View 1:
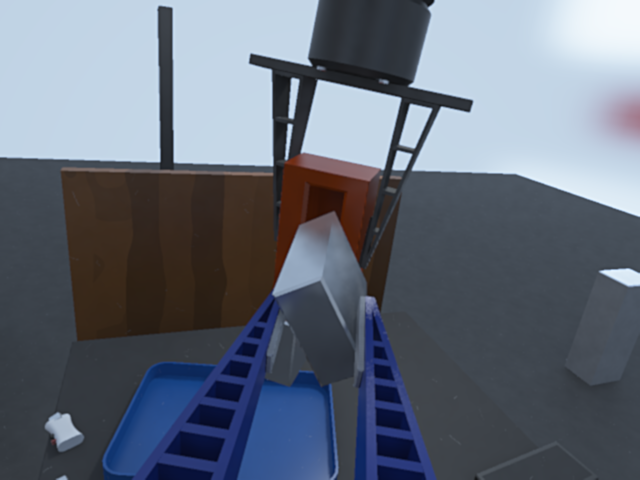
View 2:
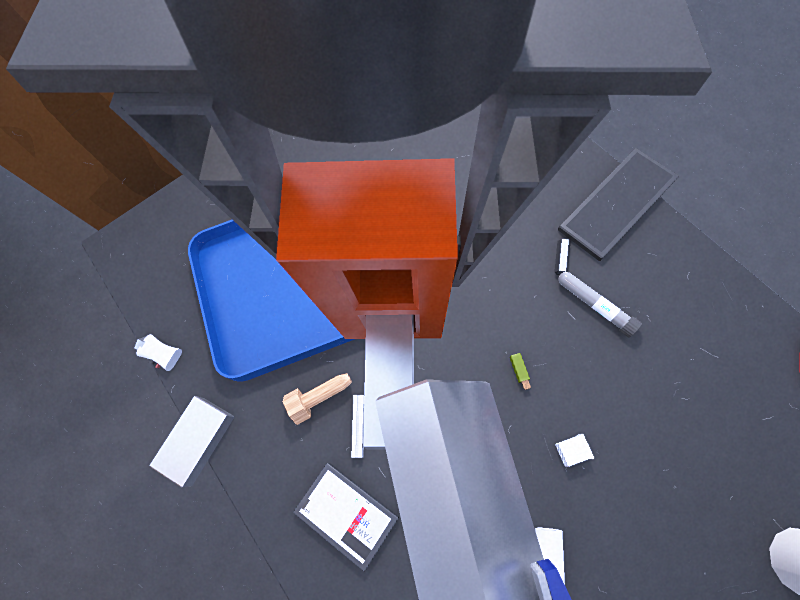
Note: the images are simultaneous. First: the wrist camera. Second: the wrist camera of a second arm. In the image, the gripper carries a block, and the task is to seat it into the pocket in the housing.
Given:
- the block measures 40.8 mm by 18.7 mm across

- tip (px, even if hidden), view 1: [333, 253]
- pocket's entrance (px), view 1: [321, 225]
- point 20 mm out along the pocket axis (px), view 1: [308, 237]
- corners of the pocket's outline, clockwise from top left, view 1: [308, 185], [343, 193], [333, 262], [300, 253]
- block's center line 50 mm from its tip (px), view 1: [326, 300]
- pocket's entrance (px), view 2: [381, 292]
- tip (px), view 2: [436, 388]
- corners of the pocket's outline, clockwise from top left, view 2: [339, 272], [410, 271], [413, 308], [359, 309]
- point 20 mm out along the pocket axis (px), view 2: [380, 351]
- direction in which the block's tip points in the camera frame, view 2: [-0.24, -0.91, 0.34]
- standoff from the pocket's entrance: 31.9 mm
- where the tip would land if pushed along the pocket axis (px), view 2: [434, 291]
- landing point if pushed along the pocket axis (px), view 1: [350, 231]
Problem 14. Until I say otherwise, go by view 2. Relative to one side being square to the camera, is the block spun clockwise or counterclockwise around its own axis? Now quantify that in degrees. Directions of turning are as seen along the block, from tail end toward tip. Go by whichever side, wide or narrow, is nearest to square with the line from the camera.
counterclockwise, 29°
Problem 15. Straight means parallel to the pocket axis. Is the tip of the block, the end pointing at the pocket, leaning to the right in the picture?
No
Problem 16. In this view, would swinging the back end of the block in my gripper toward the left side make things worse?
No
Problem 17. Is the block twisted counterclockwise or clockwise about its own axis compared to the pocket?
counterclockwise
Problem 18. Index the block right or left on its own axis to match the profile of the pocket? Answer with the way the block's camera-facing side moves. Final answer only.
right
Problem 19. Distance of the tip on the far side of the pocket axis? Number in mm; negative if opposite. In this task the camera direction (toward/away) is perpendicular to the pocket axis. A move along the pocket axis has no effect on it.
-1.2
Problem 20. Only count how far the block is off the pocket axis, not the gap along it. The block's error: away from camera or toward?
Toward the camera.
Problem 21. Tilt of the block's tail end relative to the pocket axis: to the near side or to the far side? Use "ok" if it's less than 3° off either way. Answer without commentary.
near side
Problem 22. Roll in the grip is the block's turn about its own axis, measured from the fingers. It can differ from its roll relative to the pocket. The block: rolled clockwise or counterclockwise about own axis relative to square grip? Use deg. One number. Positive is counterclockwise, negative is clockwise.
32
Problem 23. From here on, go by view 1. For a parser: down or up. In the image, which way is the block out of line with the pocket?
down
